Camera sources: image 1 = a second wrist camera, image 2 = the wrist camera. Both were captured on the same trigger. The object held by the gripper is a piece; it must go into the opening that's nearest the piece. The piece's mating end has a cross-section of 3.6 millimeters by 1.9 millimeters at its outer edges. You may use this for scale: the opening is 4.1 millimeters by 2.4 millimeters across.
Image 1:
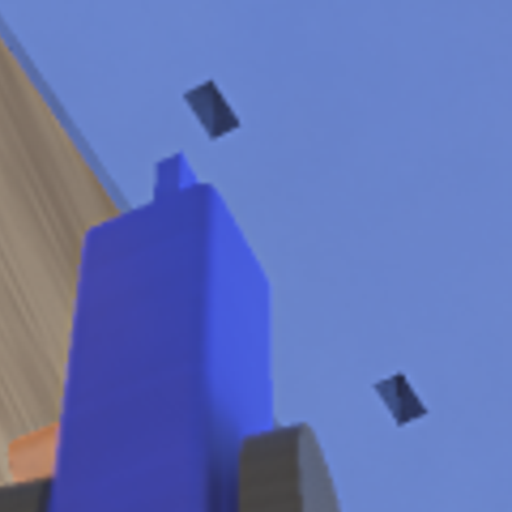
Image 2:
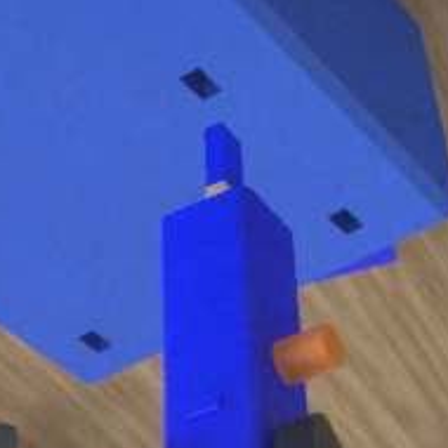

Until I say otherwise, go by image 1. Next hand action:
Turn the piece 4° counterclockwise, as seen from its back end. Move the piece 1.6 mm right and 1.1 mm to the near side. Then slide it straight in.
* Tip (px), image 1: (181, 177)
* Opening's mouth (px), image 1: (212, 110)
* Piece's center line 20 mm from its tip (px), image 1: (172, 342)
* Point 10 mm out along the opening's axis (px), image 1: (205, 181)
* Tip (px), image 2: (222, 135)
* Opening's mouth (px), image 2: (201, 84)
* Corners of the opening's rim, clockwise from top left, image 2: (178, 78), (198, 67), (223, 90), (203, 101)
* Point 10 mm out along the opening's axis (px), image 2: (207, 160)
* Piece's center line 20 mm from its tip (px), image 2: (231, 309)
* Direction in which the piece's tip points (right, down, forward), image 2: [-0.04, -0.76, 0.65]
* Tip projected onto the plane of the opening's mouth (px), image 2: (217, 76)
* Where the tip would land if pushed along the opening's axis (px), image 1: (187, 121)
